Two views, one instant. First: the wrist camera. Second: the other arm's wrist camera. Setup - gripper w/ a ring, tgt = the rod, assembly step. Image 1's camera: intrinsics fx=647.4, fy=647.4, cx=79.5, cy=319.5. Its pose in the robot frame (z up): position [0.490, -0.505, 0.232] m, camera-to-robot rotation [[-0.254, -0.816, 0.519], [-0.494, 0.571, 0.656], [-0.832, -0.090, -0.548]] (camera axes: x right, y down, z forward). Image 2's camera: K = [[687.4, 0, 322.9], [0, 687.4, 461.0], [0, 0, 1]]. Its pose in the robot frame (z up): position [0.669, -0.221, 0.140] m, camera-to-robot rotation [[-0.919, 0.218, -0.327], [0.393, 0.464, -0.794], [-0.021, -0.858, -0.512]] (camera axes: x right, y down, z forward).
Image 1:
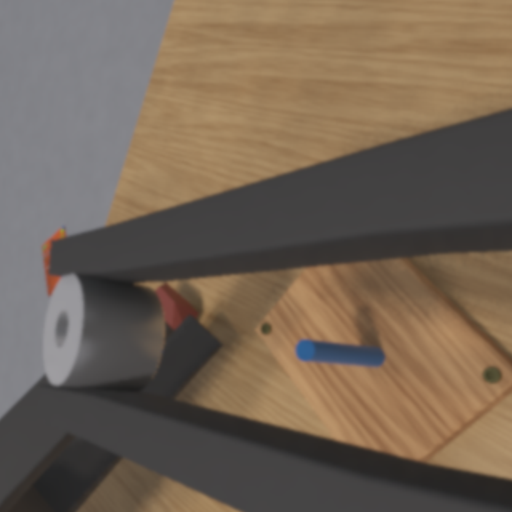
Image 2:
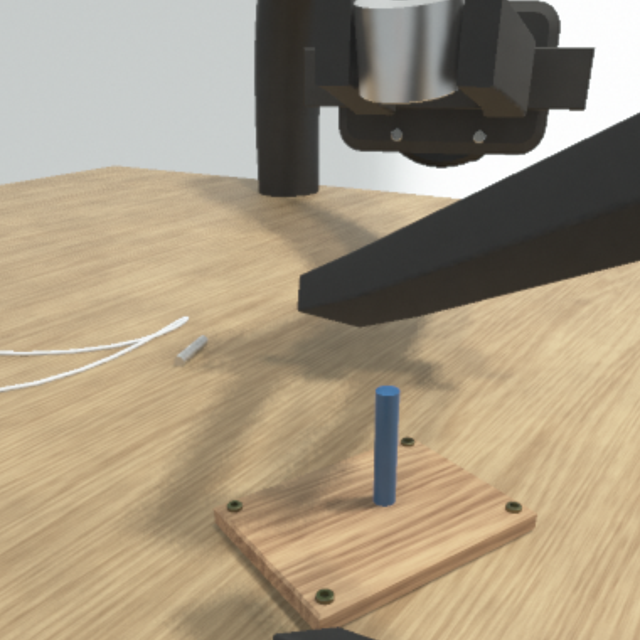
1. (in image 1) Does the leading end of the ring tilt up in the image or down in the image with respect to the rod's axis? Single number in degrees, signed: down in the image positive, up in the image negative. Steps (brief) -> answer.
Leading end at (138, 339)
20 mm back along its center line: (64, 329)
If it were straight, that would be at (71, 332)
The difference has a component of 3.0 px up in the image
At about 4.24 px/mm, that's 3.0 / 4.24 = 0.7 mm
Its rear end leans asin(0.7 / 20) = 2° that way, so its leading end points down in the image
Final answer: 2
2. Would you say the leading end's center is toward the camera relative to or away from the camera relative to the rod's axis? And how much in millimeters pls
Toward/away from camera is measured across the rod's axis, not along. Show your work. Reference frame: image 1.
Image 1: leading end at (138, 339), rod at (304, 350)
Image 2: leading end at (409, 88), rod at (387, 390)
Let g be the gap along the axis, d the offset away from image 1's camera, and s the offset downward in image 1
s ≈ 1.5 mm
In image 1 it looks 39.2 mm out along the axis: 0.61 g + 0.79 d = 39.2
In image 2 it looks 79.9 mm out along the axis: 0.91 g - 0.42 d - 0.06 s = 79.9
Solving: g = 81.7 mm, d = -13.5 mm
Final answer: toward, 13.5 mm
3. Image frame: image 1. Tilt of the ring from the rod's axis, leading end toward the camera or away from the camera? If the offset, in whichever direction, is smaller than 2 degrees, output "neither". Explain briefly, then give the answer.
If it were straight, the ring would be seen about 51° from end-on
It's seen about 64° from end-on
Its rear end leans 64 - 51 = 13° away from the camera, so its leading end points toward the camera
Final answer: toward
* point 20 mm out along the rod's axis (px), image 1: (264, 346)
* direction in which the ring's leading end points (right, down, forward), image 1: [0.93, 0.13, 0.35]
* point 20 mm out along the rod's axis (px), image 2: (389, 329)
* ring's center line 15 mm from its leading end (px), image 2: (408, 22)
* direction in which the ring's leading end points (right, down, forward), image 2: [0.11, 0.73, 0.67]
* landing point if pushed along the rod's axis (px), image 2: (398, 373)
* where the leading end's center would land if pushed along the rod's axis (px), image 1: (339, 358)
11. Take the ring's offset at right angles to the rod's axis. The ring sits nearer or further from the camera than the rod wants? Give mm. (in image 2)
Further, 13.2 mm.
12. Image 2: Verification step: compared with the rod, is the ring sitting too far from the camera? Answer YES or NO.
YES
